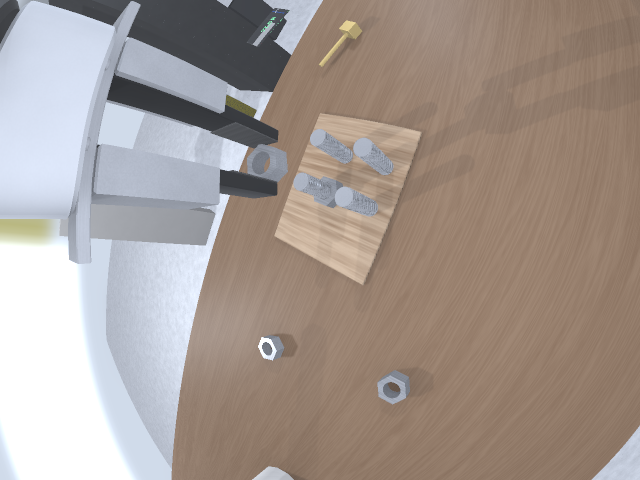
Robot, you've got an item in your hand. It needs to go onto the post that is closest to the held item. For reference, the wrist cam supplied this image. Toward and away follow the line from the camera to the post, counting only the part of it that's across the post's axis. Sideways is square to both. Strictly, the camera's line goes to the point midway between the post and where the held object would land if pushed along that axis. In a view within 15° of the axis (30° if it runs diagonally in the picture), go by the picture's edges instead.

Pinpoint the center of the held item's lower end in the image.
(272,166)

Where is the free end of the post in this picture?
(300,181)

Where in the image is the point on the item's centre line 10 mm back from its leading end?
(264,163)

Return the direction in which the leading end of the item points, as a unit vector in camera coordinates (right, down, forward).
[0.47, -0.02, 0.88]

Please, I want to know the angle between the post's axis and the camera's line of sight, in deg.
41

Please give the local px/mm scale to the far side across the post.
0.9

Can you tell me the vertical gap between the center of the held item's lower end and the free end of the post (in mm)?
34

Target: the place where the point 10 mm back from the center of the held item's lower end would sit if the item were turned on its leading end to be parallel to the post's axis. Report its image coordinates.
(263,163)

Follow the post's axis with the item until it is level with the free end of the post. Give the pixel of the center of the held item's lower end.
(301,177)

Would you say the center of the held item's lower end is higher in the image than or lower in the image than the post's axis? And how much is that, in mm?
3 mm higher

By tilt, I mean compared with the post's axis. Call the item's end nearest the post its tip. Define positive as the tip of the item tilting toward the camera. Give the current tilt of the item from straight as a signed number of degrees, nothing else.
-7

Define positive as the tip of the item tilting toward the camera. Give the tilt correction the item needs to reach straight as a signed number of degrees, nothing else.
7
